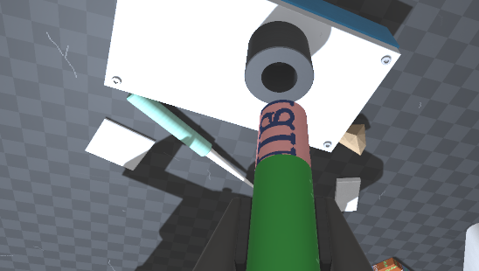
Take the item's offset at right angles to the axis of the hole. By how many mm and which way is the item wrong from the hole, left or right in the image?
0.8 mm right
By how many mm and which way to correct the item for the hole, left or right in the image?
0.8 mm left
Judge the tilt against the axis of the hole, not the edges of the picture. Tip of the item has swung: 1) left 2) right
2
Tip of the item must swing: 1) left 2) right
1
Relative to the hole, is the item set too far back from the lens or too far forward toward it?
Too far forward toward the lens, 9.9 mm.
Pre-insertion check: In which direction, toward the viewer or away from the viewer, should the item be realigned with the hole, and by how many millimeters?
Away from the viewer, 9.9 mm
